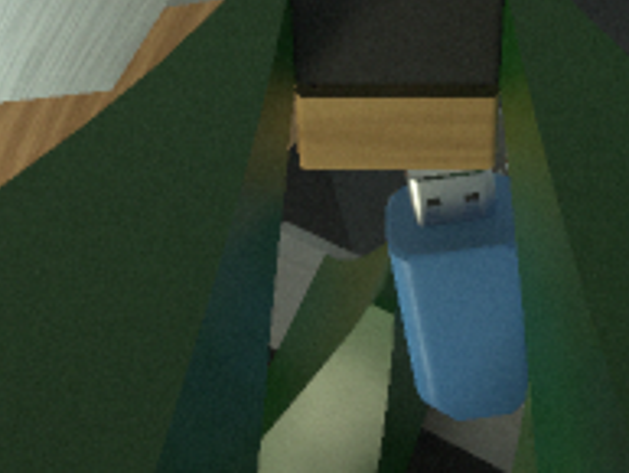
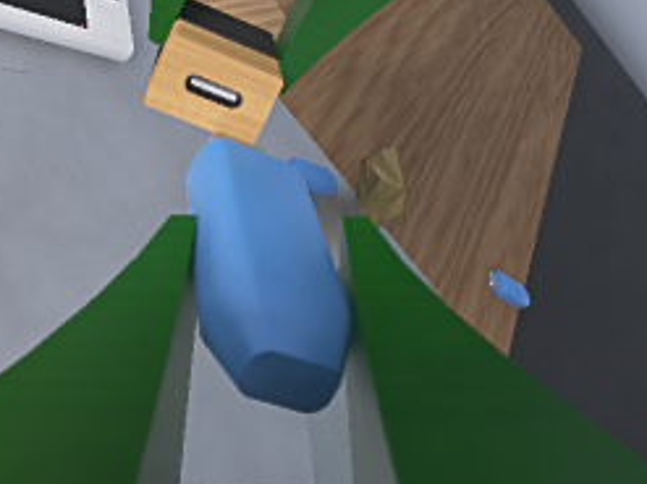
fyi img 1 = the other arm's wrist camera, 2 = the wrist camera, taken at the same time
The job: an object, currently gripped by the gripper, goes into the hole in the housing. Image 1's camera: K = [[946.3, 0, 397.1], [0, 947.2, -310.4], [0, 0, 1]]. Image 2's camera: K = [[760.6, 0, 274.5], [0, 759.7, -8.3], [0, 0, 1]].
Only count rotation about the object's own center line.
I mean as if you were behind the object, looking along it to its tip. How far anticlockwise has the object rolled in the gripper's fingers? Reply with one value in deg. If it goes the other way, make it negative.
-27
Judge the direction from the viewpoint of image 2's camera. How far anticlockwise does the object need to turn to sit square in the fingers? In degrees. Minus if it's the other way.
27
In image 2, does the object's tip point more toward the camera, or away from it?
Away
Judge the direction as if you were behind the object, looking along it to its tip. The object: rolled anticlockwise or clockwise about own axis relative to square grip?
Clockwise
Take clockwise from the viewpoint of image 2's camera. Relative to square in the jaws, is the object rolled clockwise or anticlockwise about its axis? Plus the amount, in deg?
Clockwise, 27°
